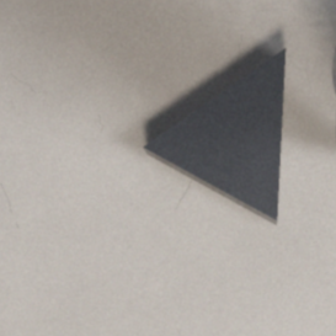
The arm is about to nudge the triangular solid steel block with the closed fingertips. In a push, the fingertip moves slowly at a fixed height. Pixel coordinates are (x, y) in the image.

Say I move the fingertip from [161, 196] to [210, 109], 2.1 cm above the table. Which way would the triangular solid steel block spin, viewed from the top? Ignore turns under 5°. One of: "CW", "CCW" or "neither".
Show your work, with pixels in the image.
In the image, it goes mostly up.
The center of mass is at [235, 141].
The push's line passes left of the center of mass.
Pushing up, left of the center of mass, turns it clockwise.
Answer: CW
